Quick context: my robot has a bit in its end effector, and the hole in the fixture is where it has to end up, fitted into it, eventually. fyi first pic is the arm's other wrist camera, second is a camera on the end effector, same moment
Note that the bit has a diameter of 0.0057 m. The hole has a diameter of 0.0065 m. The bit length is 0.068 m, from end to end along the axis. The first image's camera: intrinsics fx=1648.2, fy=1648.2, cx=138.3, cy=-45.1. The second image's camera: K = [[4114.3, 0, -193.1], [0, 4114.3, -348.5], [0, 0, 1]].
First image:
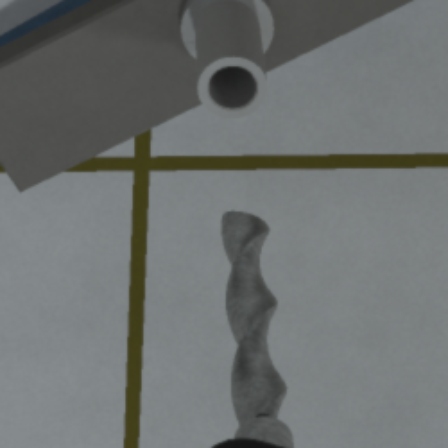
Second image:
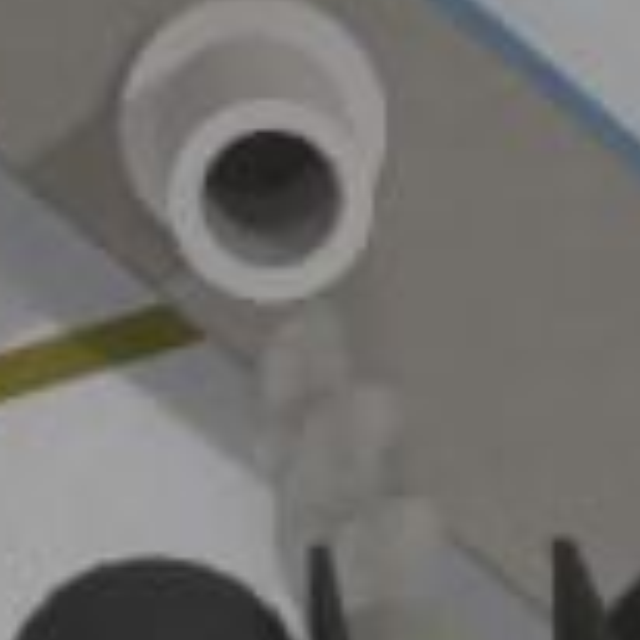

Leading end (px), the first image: x=245, y=221
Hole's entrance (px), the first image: x=232, y=88
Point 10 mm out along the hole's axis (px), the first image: x=235, y=124
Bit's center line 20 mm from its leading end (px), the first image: x=253, y=325
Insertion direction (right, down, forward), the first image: [0.01, -0.40, 0.91]
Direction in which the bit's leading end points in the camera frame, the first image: [0.01, -0.41, 0.91]
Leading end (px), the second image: x=316, y=372
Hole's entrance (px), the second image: x=270, y=200
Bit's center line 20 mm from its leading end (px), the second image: x=355, y=519
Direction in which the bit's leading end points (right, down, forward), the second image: [0.06, -0.07, 1.00]
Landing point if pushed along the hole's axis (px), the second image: x=271, y=197
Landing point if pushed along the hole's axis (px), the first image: x=233, y=88
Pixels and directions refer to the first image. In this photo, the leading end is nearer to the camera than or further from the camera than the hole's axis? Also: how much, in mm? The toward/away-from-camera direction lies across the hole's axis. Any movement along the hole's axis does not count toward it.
0 mm
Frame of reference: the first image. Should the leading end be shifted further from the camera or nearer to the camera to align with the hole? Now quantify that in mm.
0 mm
